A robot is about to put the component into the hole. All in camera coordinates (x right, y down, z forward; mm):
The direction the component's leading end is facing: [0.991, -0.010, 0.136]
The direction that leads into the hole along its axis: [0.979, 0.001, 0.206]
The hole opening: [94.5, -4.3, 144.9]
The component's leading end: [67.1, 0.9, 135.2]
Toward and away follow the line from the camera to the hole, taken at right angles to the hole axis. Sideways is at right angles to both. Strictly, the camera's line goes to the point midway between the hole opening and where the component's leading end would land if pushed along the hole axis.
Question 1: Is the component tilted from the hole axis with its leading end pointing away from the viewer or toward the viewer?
Toward
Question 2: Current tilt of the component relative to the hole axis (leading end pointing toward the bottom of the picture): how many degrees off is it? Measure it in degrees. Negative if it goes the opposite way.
-1
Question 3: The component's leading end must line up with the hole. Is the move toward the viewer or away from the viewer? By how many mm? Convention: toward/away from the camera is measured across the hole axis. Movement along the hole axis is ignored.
4.0 mm away
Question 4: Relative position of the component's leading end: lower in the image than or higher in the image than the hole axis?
Lower
